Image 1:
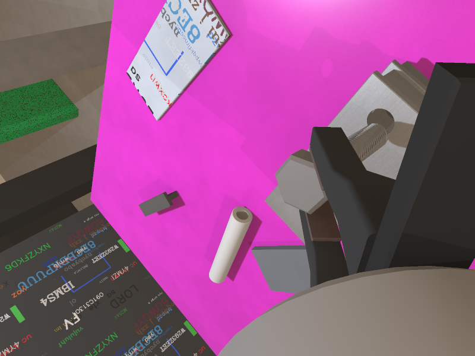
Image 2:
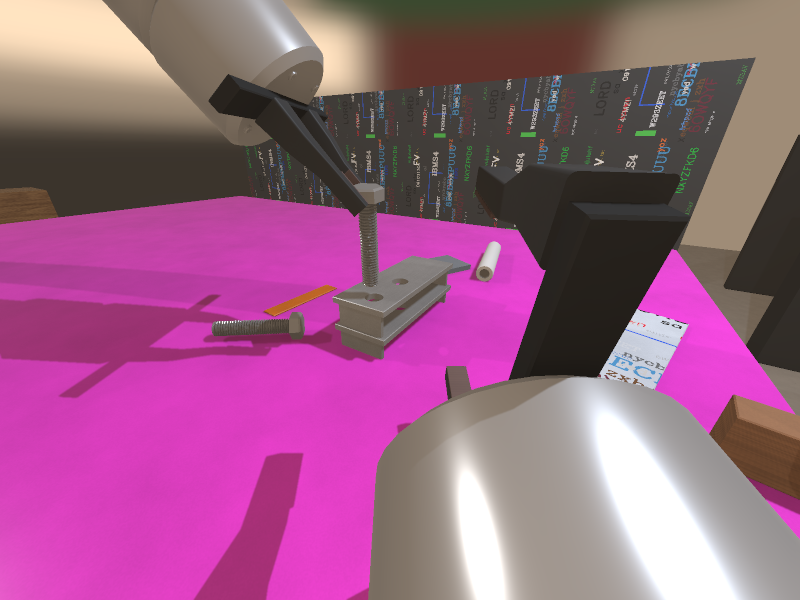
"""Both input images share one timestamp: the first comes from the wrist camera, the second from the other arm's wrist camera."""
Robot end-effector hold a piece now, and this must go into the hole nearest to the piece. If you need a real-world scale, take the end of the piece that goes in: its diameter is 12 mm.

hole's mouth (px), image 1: [380, 121]
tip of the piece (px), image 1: [375, 135]
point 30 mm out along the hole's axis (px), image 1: [351, 145]
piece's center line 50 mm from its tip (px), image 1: [321, 170]
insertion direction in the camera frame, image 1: [0.65, -0.43, 0.63]
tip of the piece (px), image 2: [371, 283]
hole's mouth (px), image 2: [374, 297]
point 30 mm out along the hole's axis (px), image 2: [373, 256]
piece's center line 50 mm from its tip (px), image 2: [367, 212]
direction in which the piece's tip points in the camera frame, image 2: [-0.01, 0.85, 0.53]
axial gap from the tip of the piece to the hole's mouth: 9.9 mm
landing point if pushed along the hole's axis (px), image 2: [371, 295]
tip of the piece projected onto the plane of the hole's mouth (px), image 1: [383, 128]

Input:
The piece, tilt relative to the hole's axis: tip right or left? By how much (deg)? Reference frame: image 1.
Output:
0°

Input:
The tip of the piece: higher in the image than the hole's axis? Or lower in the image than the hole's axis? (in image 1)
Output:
lower

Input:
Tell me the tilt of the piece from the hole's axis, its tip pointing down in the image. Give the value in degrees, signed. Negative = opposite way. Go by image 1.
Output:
+6

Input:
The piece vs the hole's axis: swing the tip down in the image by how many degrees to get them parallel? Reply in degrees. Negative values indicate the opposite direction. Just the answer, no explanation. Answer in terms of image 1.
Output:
-6
